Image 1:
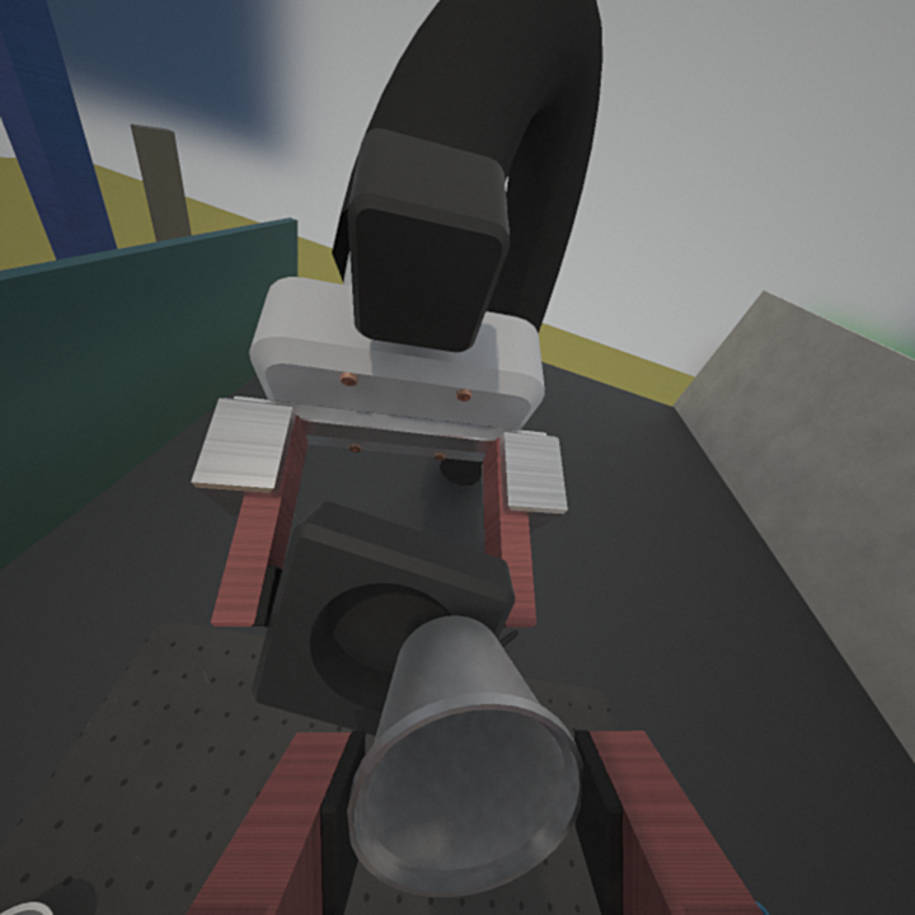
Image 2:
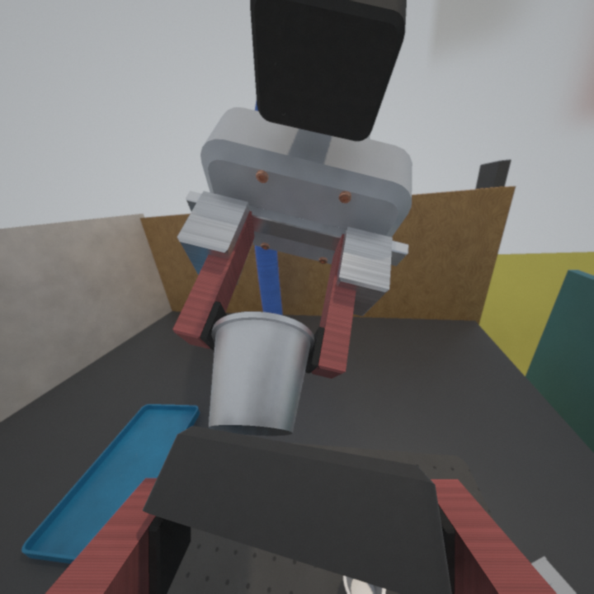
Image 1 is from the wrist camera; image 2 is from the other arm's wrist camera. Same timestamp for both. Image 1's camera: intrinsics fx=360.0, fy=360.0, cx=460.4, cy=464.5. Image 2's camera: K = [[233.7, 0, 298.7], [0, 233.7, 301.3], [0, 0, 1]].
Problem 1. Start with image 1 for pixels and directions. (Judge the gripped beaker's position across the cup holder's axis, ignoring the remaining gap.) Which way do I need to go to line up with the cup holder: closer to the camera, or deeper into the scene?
Deeper into the scene.

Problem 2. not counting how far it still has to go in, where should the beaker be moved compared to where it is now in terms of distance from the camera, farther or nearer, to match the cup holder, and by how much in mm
farther, 3.0 mm

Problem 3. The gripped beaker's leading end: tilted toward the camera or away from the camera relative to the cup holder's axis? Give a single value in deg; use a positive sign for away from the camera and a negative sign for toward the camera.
5

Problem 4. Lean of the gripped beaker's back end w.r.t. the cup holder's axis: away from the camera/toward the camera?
toward

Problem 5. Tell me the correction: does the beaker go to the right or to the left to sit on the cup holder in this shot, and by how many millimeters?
To the left, 15.4 millimeters

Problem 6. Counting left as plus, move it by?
15.4 mm

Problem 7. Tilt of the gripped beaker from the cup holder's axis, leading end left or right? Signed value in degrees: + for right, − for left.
-8
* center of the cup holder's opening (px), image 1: (387, 651)
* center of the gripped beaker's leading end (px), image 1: (449, 662)
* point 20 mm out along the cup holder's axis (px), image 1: (366, 729)
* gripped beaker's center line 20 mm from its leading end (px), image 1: (462, 742)
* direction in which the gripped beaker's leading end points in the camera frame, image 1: [-0.14, -0.20, 0.97]
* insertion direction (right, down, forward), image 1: [0.01, -0.27, 0.96]
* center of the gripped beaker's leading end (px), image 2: (251, 431)
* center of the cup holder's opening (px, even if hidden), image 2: (299, 459)
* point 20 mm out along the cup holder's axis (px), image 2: (310, 390)
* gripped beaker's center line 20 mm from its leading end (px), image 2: (260, 365)
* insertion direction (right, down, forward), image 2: [-0.18, 0.75, -0.63]
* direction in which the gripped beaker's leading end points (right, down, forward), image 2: [-0.04, 0.82, -0.57]
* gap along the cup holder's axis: 4.0 mm
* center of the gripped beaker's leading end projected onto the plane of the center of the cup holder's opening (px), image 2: (247, 446)
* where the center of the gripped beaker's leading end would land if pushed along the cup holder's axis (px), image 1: (450, 649)
